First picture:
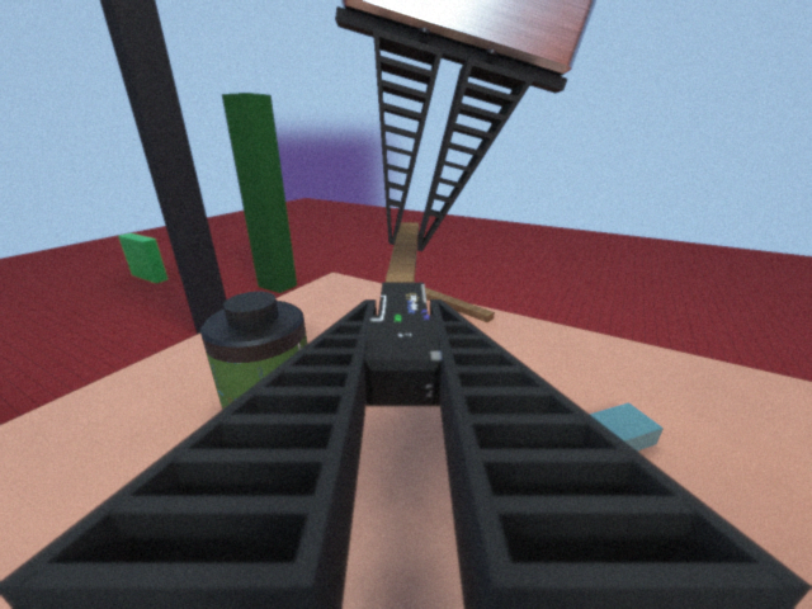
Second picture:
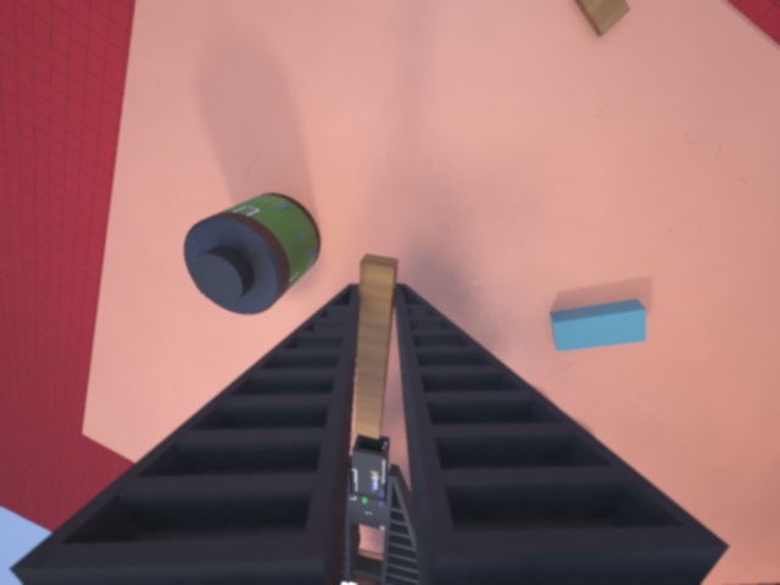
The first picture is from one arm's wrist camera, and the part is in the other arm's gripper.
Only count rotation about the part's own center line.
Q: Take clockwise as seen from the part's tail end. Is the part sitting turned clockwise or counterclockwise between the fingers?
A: clockwise
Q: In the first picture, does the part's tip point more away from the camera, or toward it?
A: toward
